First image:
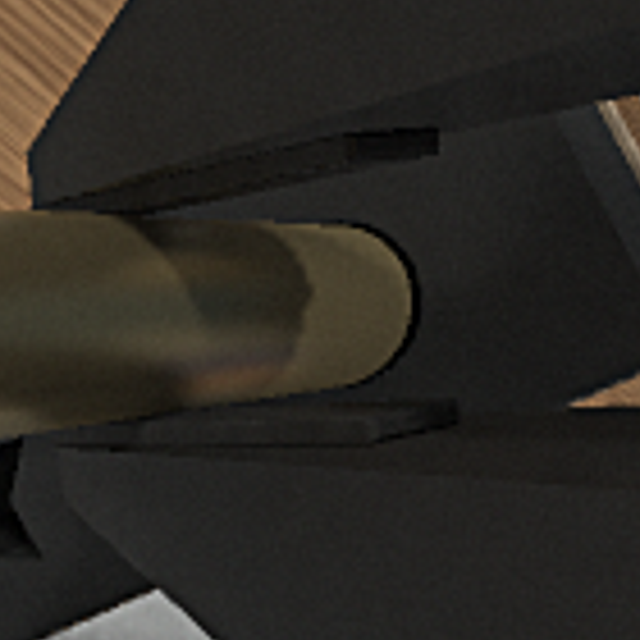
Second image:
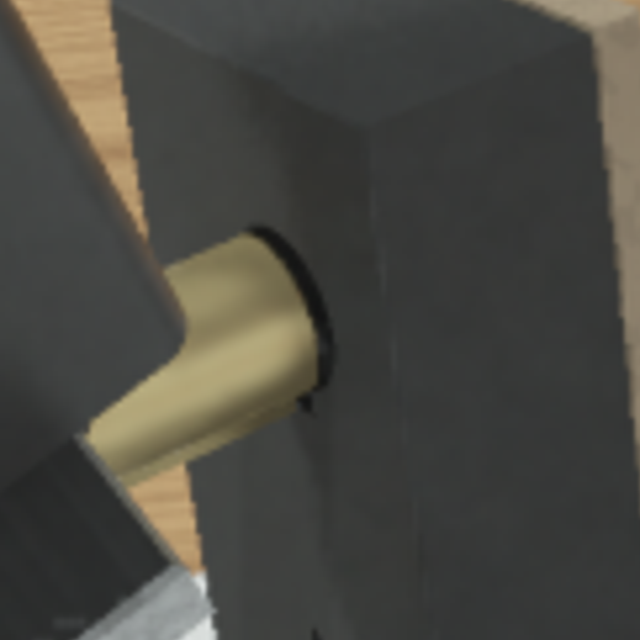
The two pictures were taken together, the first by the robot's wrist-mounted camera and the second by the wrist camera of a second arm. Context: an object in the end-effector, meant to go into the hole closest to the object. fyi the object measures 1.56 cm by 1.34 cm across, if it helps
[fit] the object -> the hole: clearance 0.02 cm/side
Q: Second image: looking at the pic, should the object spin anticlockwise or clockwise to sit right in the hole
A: anticlockwise
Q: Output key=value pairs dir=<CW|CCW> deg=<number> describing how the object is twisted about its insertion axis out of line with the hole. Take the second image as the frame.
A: dir=CW deg=8
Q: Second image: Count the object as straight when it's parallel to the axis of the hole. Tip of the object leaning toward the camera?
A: Yes
